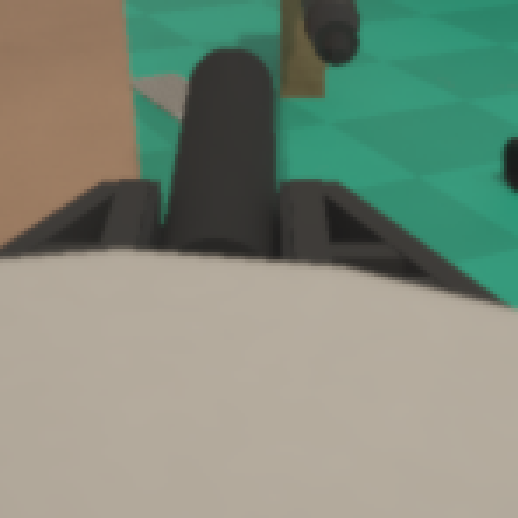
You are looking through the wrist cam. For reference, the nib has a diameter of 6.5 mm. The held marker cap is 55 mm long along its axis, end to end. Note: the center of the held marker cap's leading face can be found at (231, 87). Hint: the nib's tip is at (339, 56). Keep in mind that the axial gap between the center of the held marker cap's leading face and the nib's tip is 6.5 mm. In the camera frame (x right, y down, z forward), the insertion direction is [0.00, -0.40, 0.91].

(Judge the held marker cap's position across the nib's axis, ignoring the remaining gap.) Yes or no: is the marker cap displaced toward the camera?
No
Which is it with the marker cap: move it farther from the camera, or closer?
Move it closer to the camera, 0.9 mm.
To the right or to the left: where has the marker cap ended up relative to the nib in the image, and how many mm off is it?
To the left, 13.2 mm
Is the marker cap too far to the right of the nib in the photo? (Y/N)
N
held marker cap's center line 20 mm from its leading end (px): (227, 145)
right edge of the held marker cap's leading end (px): (273, 84)
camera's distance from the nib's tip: 15.4 cm
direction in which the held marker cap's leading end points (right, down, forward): [0.00, -0.40, 0.91]
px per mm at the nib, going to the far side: 8.0
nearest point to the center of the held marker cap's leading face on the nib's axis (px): (343, 72)
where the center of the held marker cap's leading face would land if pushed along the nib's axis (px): (232, 71)
